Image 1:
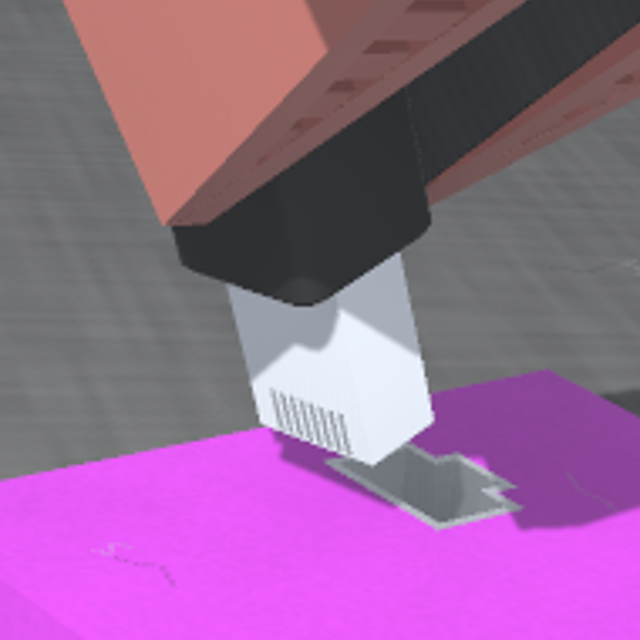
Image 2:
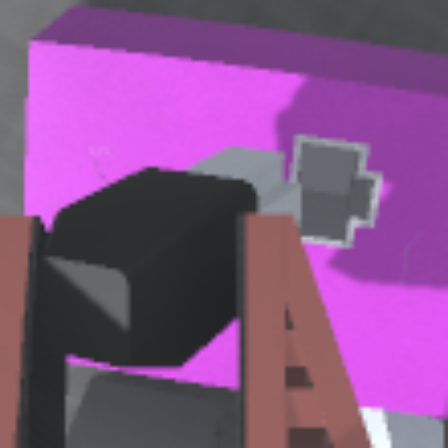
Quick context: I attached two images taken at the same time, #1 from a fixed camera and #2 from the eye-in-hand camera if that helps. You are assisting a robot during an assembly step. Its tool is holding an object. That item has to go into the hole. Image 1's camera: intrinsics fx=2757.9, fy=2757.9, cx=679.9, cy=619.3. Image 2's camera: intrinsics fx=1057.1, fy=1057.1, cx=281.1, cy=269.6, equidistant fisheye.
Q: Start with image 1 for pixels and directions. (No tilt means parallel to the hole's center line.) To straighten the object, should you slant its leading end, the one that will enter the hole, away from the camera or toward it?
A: toward
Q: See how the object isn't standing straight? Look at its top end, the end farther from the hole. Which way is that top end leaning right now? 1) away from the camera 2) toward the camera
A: 2
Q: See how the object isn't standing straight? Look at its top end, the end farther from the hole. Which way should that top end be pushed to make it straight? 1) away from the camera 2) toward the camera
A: 1
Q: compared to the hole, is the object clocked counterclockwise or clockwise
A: counterclockwise
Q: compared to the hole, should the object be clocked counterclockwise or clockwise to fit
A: clockwise
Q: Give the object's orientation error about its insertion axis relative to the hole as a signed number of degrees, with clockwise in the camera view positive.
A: -7°
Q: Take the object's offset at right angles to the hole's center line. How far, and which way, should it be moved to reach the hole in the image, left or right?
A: 6.1 mm right
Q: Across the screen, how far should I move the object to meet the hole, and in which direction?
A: 6.1 mm to the right
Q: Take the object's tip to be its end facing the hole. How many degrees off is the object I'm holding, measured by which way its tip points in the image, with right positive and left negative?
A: 16°
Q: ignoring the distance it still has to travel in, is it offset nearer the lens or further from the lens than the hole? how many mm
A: nearer the lens, 4.7 mm
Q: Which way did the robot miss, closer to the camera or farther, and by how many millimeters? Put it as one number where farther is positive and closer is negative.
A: -4.7 mm
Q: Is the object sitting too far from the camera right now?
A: No
